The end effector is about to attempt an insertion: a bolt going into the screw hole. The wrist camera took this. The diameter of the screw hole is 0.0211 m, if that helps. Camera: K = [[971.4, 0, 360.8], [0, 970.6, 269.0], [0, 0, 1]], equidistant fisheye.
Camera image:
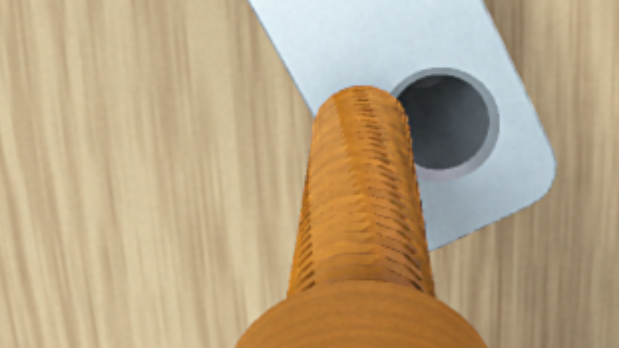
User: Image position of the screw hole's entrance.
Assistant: (440,125)

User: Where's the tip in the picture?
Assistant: (361,130)

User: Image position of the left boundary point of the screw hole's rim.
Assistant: (389,131)

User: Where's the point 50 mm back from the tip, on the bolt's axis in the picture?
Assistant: (361,225)

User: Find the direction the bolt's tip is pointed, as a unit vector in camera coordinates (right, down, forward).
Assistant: [0.00, -0.43, 0.90]

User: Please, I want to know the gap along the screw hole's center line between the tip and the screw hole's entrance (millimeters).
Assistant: 2.6 mm

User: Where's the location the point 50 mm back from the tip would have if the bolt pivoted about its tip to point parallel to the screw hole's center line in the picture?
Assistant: (361,225)

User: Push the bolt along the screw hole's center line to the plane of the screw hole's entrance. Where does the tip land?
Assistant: (361,126)
